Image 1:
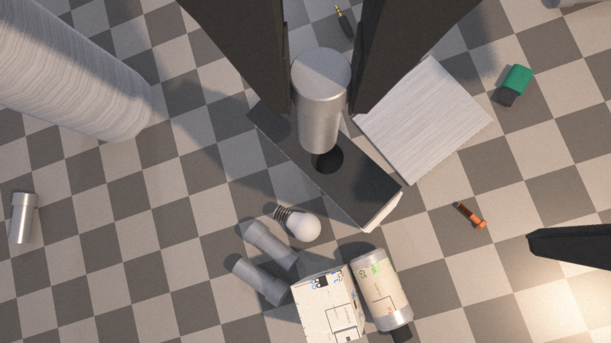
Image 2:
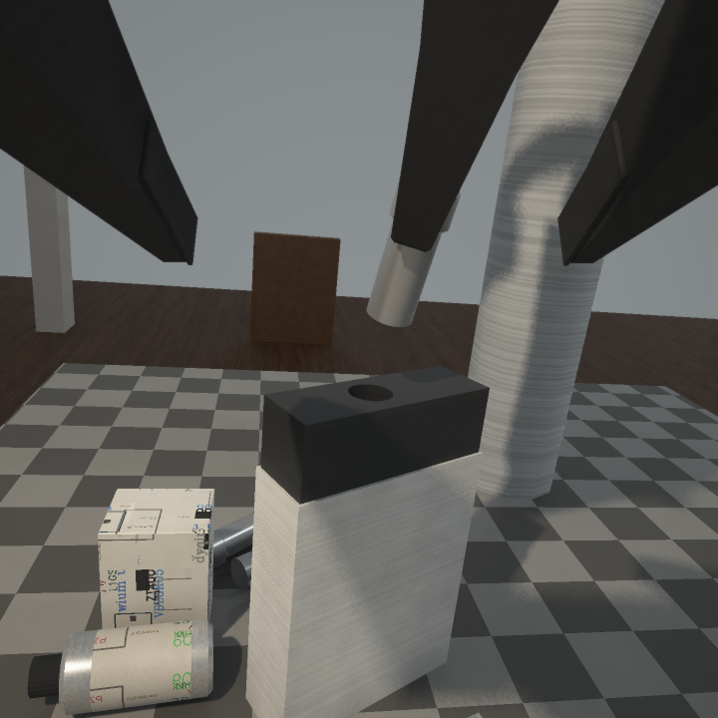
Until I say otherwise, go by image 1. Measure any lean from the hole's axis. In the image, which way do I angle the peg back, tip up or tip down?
Tip up
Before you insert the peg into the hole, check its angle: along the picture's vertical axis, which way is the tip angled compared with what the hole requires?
Down
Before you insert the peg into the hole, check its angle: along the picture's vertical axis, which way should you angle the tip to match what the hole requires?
Up
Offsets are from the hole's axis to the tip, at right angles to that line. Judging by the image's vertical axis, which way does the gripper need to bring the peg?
Down
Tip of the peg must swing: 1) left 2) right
2
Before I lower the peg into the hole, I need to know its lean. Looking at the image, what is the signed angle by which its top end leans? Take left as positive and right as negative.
-10°
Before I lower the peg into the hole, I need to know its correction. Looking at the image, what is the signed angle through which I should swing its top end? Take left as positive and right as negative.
10°
